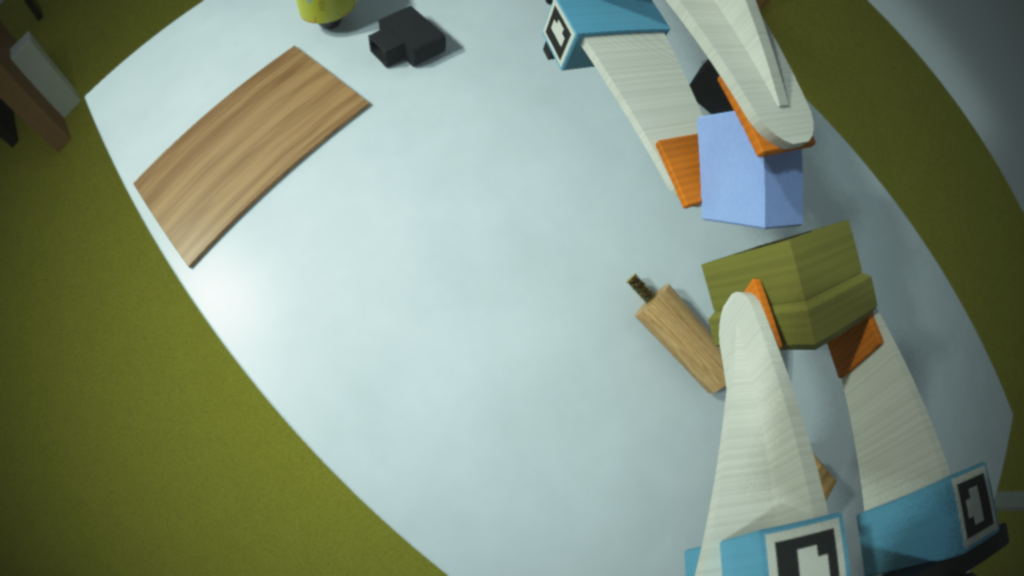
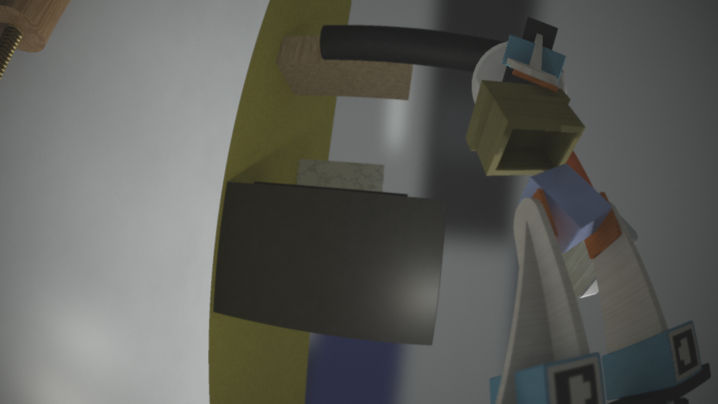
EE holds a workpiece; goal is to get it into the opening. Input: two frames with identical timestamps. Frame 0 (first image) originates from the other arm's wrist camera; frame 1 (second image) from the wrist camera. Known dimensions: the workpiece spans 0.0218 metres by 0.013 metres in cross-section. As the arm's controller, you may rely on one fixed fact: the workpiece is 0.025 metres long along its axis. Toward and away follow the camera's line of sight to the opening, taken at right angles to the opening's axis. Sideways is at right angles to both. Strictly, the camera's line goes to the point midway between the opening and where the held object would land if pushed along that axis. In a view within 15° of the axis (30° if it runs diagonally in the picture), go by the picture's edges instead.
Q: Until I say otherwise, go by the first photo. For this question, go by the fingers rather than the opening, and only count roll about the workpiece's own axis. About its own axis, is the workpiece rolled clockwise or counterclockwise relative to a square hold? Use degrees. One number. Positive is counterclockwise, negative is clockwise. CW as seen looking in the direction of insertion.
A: 2
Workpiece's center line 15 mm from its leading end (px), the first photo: (749, 157)
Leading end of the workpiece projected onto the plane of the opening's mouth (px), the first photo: (758, 248)
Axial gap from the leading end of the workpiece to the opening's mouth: 6 mm
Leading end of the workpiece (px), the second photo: (542, 182)
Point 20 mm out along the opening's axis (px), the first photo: (748, 167)
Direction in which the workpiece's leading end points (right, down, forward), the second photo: [-0.37, -0.65, 0.66]
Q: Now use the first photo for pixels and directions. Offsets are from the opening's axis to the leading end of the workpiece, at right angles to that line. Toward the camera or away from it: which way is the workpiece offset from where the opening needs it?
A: Toward
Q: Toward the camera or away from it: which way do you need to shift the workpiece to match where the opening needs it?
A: Away
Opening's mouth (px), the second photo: (537, 151)
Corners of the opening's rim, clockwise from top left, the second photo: (513, 130), (575, 133), (555, 169), (497, 169)
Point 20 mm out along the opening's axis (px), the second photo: (560, 196)
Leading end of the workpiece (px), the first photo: (750, 222)
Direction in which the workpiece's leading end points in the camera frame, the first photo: [0.08, 0.97, 0.24]
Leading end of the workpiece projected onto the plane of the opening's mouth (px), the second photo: (536, 170)
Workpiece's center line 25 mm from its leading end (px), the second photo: (589, 229)
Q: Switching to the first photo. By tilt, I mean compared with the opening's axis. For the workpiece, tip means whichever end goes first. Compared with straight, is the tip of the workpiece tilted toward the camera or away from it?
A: The tip is tilted 8° away from the camera.
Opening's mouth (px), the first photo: (773, 242)
